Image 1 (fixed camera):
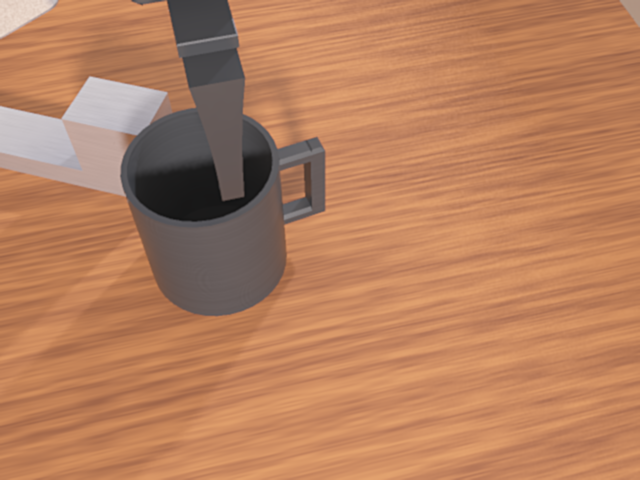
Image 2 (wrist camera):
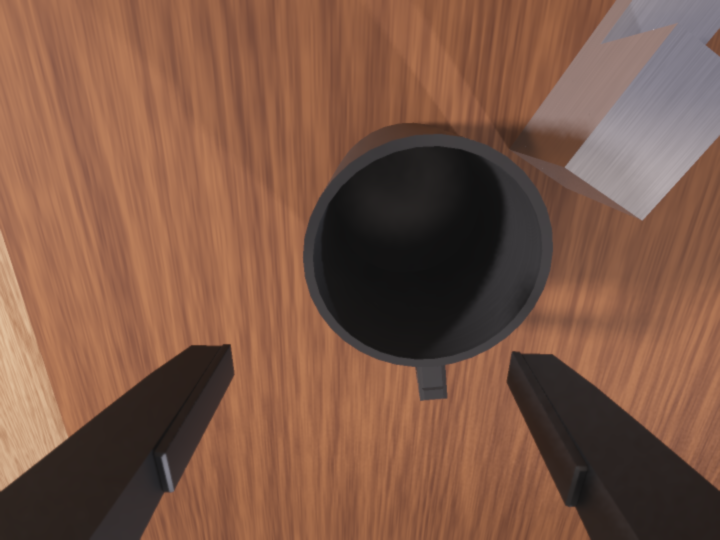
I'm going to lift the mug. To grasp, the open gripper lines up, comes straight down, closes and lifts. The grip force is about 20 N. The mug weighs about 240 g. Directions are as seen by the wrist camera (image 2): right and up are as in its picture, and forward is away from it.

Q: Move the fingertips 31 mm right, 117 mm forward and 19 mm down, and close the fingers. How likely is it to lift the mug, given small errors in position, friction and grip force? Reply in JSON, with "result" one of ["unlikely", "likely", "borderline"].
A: {"result": "borderline"}

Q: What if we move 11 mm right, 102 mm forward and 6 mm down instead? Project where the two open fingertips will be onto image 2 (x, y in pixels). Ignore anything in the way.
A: [318, 326] and [456, 329]

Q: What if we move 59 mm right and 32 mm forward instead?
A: [438, 338] and [650, 343]

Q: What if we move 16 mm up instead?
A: [233, 296] and [508, 302]

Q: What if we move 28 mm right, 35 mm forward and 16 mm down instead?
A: [346, 383] and [553, 389]
